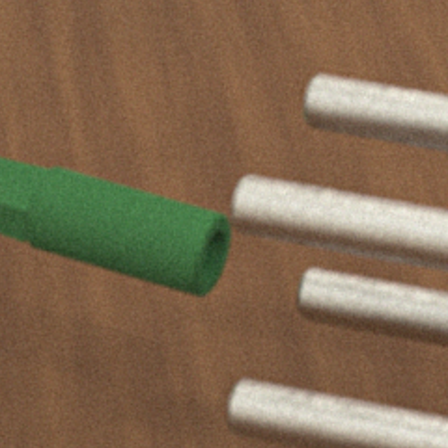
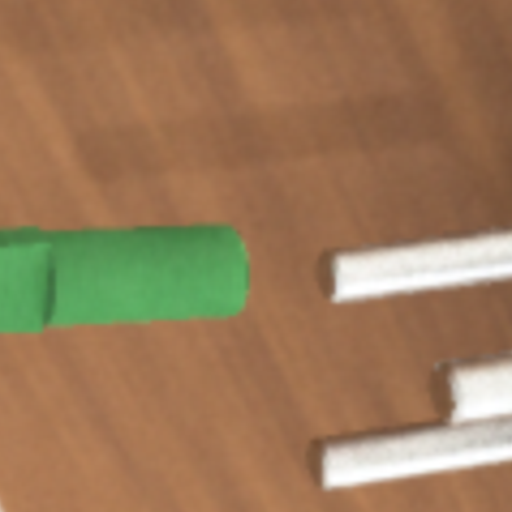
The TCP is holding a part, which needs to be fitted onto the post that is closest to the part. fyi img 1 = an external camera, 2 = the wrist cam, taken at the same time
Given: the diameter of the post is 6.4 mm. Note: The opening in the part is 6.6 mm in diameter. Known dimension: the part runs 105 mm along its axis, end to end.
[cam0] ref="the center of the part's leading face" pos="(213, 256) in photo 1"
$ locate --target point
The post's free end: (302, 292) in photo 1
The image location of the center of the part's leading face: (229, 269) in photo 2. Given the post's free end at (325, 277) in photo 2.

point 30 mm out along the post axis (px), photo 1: (63, 248)
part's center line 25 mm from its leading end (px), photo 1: (28, 202)
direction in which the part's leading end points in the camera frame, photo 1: [0.93, 0.26, -0.26]
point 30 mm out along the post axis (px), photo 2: (74, 311)
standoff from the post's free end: 12.1 mm
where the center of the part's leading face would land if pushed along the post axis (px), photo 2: (330, 256)
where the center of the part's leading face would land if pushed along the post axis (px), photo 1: (310, 274)
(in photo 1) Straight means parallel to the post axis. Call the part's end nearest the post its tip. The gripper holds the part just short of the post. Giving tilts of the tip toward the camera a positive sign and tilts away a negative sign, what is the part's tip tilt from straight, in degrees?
+4.2°
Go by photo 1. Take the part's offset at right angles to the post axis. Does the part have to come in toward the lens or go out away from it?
in
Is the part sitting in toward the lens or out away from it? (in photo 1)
out
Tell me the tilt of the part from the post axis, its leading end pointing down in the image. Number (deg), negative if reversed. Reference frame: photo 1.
5.5
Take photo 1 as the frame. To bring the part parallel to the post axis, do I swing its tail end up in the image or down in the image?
down
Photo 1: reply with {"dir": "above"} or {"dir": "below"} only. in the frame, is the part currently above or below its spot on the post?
{"dir": "above"}
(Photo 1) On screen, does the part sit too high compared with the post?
Yes
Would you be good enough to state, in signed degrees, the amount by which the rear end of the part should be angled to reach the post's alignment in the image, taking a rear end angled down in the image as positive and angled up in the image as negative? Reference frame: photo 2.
+4.4°
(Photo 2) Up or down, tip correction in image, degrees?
Up 4.4°
